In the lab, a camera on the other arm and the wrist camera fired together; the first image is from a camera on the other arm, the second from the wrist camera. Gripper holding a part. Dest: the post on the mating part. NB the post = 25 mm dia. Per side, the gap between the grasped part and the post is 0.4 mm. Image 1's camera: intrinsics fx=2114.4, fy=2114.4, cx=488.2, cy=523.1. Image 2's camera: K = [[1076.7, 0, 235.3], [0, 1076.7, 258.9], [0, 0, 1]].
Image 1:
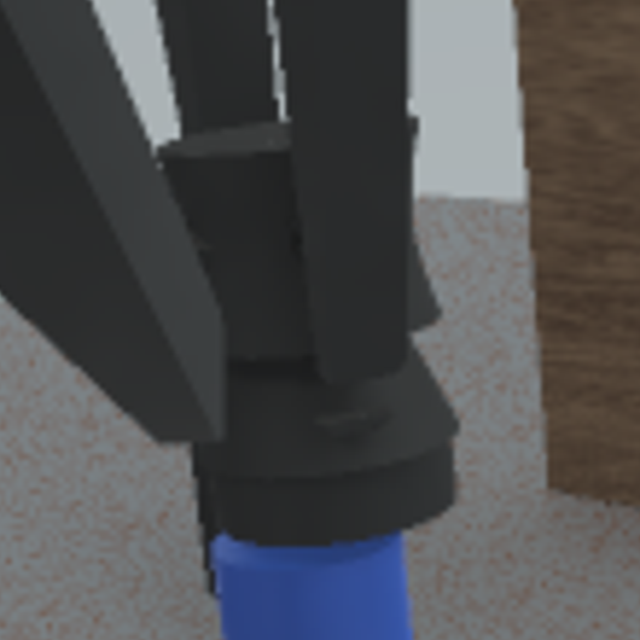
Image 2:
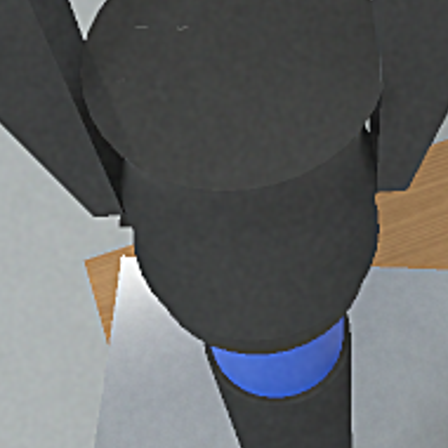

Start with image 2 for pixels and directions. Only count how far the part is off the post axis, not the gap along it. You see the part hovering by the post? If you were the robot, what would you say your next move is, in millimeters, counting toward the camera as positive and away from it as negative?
-4.7 mm
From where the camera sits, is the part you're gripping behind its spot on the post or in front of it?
In front
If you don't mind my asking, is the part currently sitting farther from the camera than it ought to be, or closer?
closer
